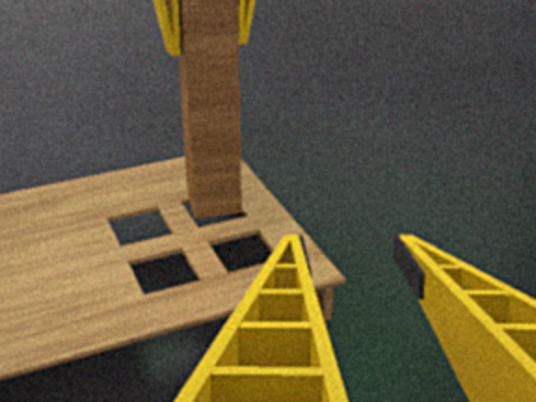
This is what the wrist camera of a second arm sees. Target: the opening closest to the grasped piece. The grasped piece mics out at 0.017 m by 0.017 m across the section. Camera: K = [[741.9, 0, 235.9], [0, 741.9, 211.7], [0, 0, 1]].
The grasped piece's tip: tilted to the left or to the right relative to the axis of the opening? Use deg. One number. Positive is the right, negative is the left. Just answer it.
0
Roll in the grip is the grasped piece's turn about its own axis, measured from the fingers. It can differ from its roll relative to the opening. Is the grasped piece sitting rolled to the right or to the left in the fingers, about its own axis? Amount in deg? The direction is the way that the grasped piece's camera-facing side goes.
10 degrees left
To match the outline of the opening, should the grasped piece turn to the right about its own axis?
Yes
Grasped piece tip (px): (214, 202)
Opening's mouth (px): (213, 208)
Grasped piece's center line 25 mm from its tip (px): (211, 142)
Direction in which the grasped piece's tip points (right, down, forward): [0.02, 0.84, 0.55]
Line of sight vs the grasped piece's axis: 57 degrees
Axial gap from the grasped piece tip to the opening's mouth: 3 mm
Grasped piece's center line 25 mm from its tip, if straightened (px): (212, 141)
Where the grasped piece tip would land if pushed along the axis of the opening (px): (214, 209)
